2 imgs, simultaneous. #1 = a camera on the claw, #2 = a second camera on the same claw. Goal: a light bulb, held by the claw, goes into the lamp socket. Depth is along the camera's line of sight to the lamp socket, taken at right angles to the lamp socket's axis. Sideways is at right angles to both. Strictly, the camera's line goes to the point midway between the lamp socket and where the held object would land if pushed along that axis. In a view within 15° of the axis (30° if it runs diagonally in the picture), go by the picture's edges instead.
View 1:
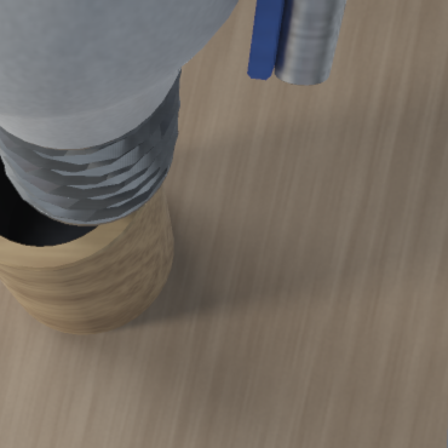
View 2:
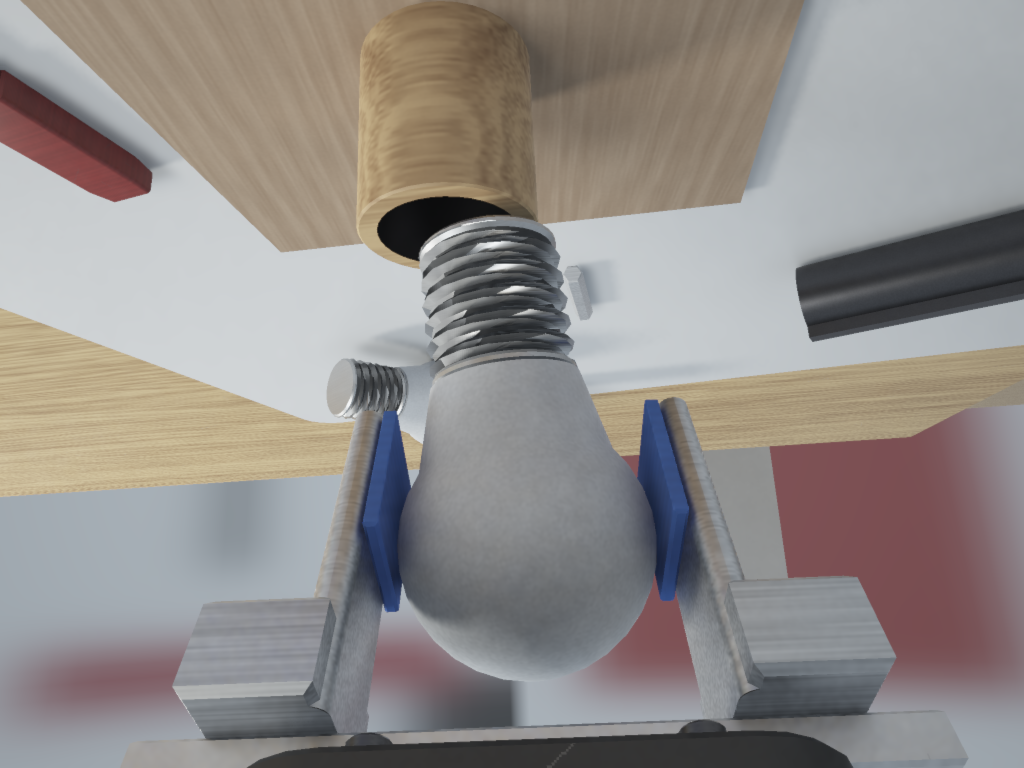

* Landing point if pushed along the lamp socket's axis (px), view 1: [94, 159]
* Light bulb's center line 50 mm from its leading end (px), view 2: [524, 523]
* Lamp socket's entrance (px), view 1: [47, 164]
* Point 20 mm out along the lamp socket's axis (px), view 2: [450, 334]
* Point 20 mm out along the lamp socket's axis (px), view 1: [14, 94]
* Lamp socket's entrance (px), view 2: [448, 233]
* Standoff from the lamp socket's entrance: 4.3 mm
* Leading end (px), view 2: [487, 248]
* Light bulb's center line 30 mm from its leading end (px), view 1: [69, 22]
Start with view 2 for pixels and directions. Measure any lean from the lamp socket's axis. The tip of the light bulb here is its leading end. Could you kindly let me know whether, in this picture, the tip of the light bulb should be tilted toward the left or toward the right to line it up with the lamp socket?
The tip should be tilted toward the right.
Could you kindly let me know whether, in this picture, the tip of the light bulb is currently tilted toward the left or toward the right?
The tip is tilted toward the left.
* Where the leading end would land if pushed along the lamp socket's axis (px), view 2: [486, 227]
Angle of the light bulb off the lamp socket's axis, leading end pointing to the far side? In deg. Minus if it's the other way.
0
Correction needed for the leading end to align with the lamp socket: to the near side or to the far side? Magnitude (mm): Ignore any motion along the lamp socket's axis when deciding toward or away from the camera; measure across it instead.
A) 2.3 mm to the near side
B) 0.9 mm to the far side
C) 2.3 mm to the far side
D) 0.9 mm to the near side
C
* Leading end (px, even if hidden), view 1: [90, 146]
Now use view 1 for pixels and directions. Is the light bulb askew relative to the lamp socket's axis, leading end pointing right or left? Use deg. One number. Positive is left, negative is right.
4
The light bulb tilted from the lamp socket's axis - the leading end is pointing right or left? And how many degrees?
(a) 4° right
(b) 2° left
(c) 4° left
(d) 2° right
c
